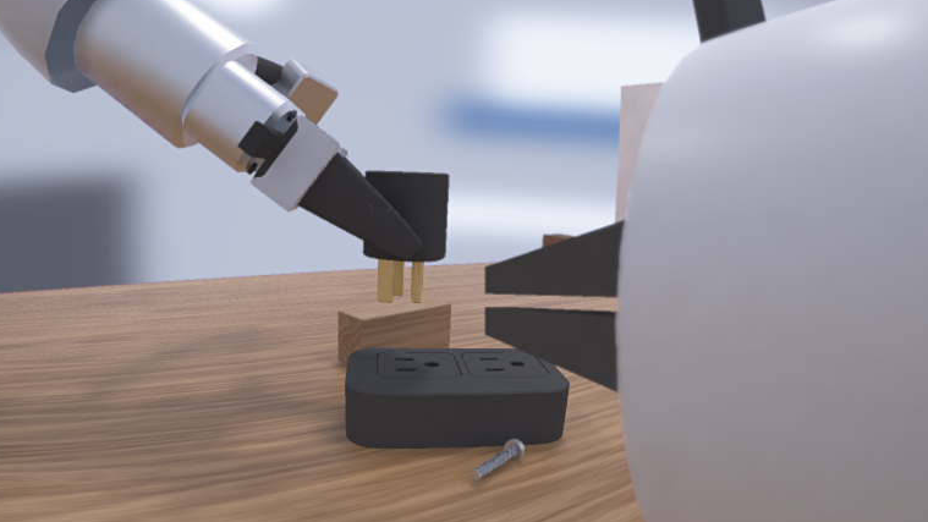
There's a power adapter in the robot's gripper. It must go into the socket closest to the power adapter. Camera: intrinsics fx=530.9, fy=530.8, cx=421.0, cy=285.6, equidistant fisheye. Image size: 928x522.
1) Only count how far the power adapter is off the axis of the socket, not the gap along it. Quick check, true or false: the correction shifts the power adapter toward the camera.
True

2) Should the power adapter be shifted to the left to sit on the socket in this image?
No

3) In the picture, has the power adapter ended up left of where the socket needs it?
Yes

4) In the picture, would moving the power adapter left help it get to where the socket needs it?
No
